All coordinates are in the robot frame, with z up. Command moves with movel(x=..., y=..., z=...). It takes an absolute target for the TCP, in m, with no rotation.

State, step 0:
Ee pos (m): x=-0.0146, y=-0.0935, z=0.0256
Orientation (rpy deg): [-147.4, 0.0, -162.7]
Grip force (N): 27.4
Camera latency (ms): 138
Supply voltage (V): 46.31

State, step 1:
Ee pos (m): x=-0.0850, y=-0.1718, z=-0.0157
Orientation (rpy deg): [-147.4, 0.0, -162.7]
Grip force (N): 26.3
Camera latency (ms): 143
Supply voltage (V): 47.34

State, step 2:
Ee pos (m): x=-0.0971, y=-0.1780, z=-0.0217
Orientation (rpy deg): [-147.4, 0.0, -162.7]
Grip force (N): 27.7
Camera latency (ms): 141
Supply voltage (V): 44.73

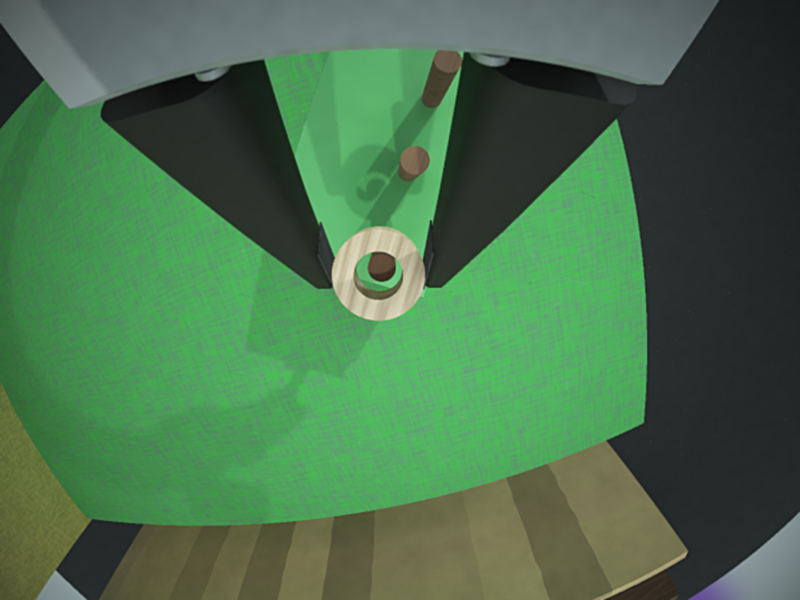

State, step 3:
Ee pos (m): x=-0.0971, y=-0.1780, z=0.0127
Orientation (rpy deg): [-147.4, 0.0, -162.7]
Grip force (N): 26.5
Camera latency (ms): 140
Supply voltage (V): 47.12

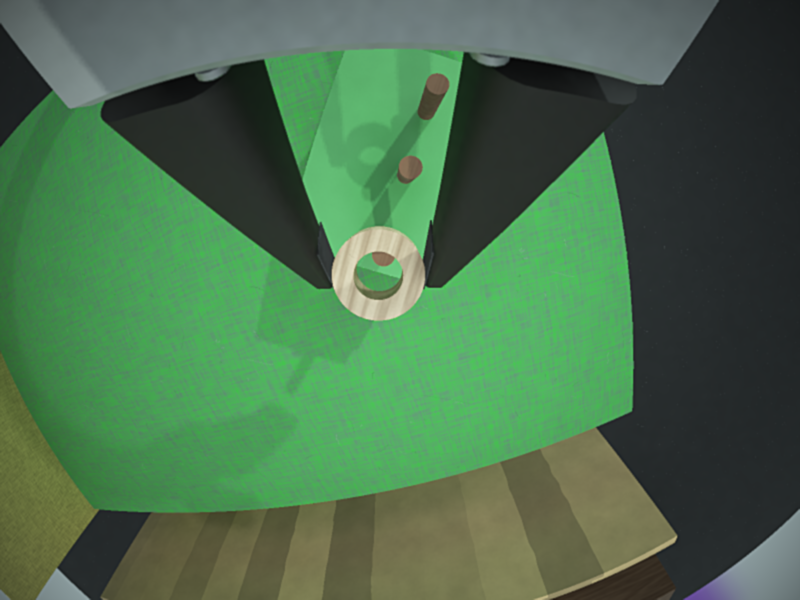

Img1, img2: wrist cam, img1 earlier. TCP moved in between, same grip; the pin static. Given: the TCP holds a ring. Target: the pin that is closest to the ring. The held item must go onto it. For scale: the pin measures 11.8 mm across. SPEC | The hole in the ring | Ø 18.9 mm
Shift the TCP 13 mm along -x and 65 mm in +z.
movel(x=-0.1101, y=-0.1780, z=0.0777)
